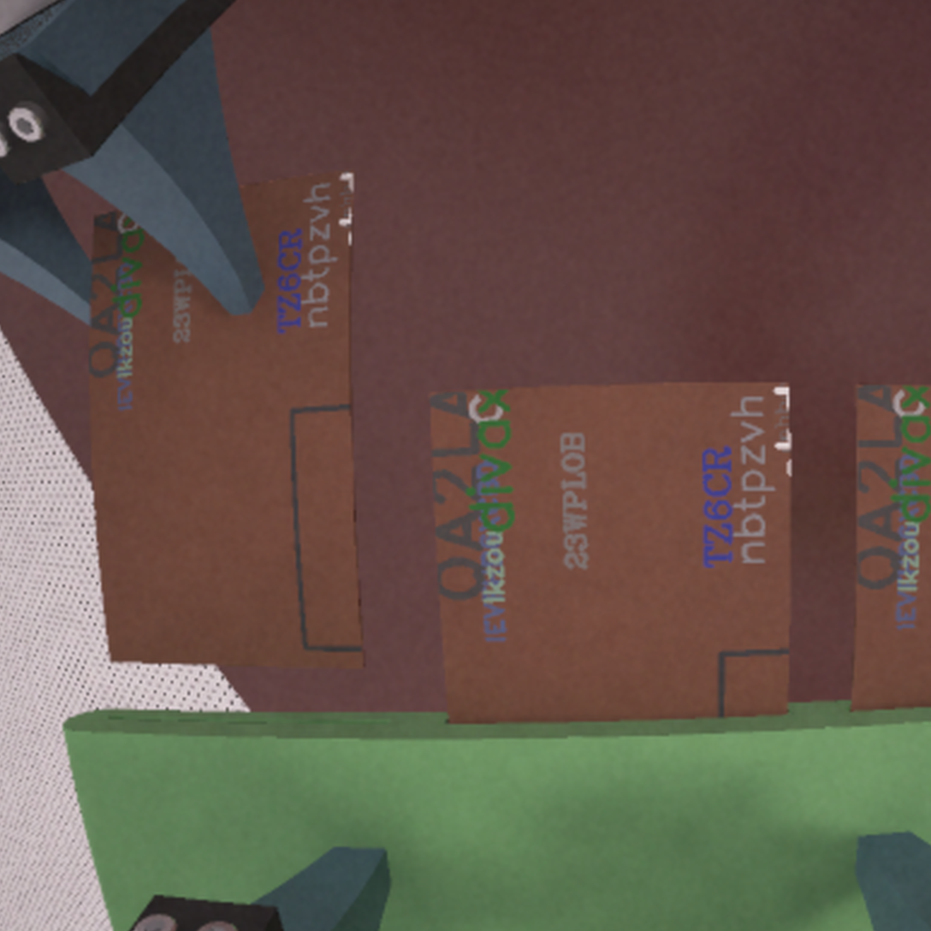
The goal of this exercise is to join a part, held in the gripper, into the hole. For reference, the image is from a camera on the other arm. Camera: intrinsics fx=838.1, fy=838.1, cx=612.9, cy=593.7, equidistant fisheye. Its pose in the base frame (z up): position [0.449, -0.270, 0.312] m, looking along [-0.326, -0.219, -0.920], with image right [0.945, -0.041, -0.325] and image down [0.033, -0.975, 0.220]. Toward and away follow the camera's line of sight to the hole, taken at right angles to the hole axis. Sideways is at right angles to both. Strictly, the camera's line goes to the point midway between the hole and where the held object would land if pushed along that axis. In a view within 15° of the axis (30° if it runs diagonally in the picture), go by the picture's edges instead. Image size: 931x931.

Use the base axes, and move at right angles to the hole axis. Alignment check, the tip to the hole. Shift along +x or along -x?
+x

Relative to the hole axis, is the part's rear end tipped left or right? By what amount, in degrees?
right, 1°

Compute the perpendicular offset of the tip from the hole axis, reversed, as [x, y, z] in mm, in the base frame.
[9.0, 0.4, 8.3]

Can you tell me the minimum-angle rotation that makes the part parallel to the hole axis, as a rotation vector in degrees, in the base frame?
[0, 0, 1]

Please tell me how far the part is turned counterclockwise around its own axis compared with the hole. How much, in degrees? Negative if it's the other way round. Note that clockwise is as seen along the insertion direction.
-2

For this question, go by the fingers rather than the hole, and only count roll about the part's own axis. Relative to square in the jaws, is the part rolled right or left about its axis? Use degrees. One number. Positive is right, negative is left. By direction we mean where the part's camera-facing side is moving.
+16

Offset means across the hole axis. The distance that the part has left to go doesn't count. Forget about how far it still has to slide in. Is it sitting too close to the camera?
No

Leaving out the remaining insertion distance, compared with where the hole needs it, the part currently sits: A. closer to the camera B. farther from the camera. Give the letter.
B

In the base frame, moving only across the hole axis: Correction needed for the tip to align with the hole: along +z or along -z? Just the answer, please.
+z
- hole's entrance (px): [235, 720]
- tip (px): [227, 665]
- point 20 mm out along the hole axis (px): [221, 604]
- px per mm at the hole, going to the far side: 1.7
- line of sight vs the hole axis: 73°
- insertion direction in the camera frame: [0.03, 0.98, 0.18]
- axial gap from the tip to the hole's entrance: 7 mm
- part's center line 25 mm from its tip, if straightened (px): [213, 528]
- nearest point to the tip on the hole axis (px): [230, 681]
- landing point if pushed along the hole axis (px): [232, 701]
